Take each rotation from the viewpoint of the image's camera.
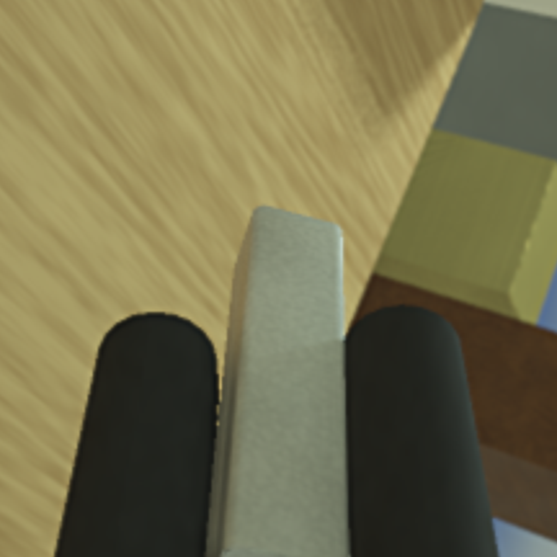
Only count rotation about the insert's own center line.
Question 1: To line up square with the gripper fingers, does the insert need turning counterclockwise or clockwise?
Counterclockwise
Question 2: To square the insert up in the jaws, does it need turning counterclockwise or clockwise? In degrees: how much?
Counterclockwise, 18°
